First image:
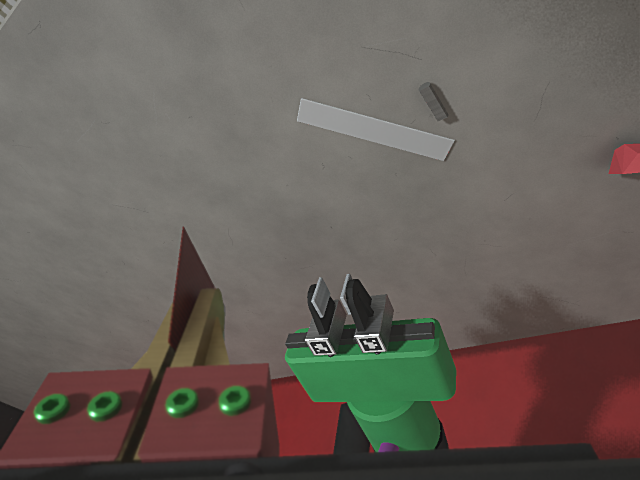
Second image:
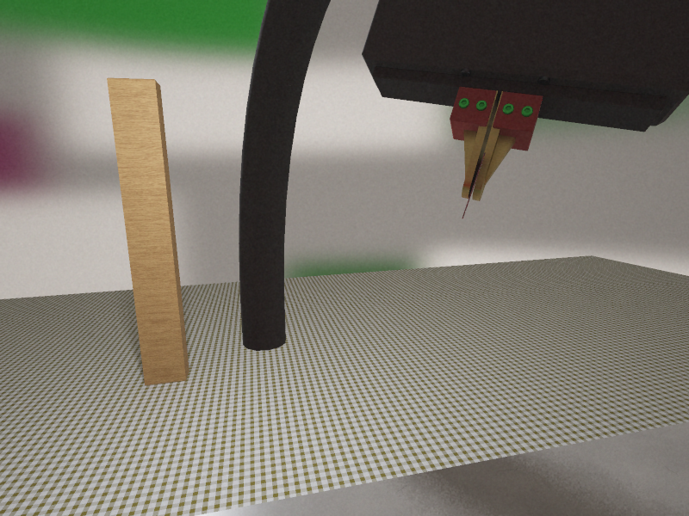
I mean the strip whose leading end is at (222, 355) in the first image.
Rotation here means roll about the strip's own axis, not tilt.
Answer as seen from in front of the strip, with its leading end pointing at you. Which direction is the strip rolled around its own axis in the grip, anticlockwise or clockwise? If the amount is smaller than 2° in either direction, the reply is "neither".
clockwise

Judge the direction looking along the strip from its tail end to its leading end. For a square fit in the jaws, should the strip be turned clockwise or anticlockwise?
clockwise

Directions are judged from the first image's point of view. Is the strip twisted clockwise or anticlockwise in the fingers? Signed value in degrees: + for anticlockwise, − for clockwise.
4
